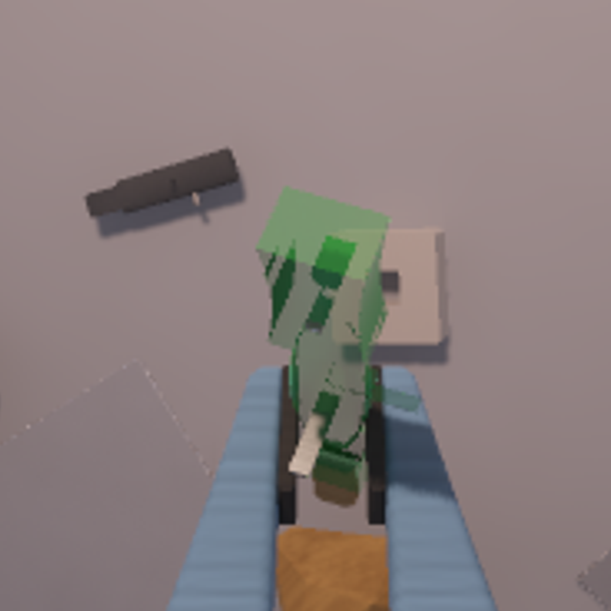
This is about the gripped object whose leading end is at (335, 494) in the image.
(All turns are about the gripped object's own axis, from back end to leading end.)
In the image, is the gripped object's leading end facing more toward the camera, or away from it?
away
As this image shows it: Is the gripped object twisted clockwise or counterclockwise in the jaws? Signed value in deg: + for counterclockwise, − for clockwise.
-20
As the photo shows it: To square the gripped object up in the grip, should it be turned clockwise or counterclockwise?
counterclockwise
